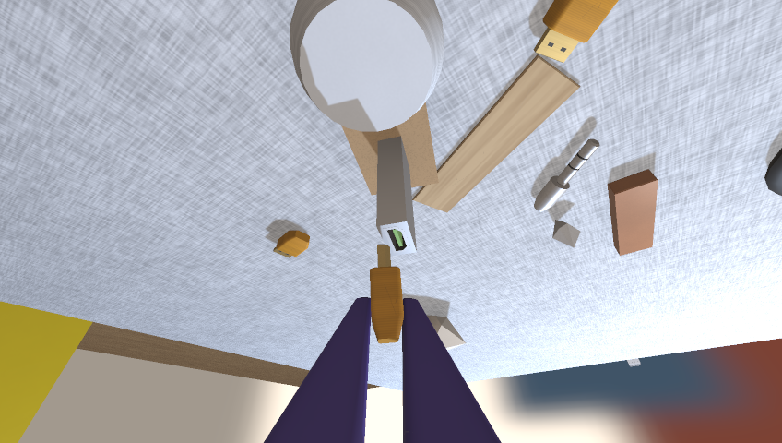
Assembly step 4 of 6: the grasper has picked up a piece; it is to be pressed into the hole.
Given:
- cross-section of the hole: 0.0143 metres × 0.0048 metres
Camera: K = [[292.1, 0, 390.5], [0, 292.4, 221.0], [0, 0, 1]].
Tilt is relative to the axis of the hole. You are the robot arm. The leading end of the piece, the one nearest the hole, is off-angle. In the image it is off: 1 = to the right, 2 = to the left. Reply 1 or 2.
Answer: 2

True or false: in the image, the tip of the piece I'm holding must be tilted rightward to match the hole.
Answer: True

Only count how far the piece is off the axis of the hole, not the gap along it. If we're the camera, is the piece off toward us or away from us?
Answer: away from us

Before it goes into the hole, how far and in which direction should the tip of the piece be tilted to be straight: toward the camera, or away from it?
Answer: 10° away from the camera

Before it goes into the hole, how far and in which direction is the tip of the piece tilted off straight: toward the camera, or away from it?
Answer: 10° toward the camera

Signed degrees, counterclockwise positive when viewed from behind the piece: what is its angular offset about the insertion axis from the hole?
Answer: -15

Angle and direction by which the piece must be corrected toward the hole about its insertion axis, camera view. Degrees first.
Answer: 15° counterclockwise

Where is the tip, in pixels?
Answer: (383, 251)

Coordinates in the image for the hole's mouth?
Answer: (397, 240)

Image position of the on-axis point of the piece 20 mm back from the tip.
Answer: (386, 306)

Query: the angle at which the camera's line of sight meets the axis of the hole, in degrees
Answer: 55

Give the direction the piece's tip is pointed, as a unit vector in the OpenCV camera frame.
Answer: [-0.06, -0.87, 0.48]

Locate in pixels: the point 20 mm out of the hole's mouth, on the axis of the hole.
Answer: (399, 289)

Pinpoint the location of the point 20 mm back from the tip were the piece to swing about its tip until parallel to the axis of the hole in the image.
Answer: (383, 303)

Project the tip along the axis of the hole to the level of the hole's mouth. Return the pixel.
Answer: (383, 242)
